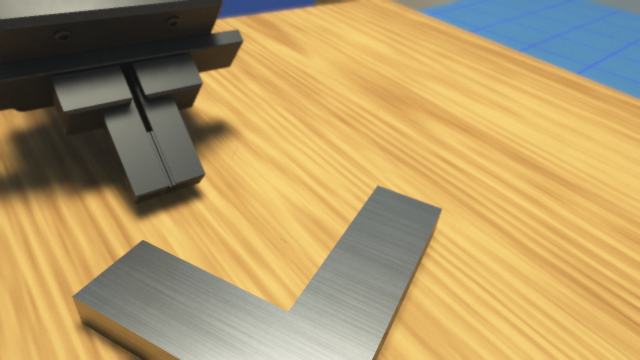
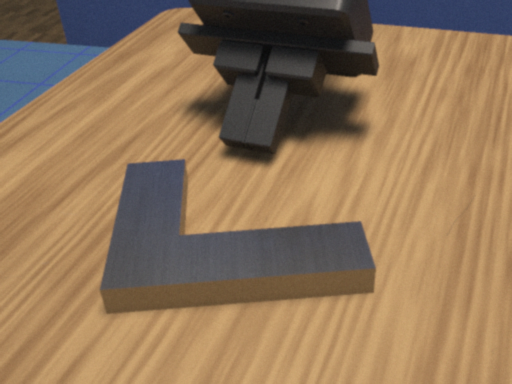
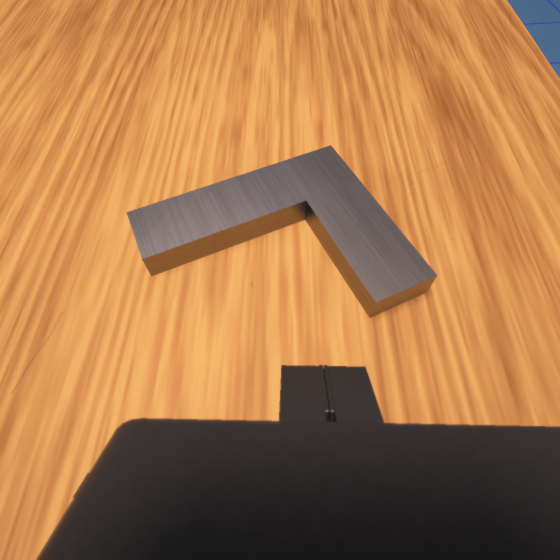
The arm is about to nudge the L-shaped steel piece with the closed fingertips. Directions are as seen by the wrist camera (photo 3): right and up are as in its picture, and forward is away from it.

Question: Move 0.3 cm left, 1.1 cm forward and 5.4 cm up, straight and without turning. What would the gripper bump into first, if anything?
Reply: Nothing

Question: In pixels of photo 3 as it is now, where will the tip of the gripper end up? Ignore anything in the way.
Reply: (309, 201)

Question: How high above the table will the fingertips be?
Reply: 2.6 cm

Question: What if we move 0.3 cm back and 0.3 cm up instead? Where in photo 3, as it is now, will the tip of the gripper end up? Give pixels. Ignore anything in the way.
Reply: (323, 369)

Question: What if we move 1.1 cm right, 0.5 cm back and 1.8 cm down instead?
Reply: (364, 446)
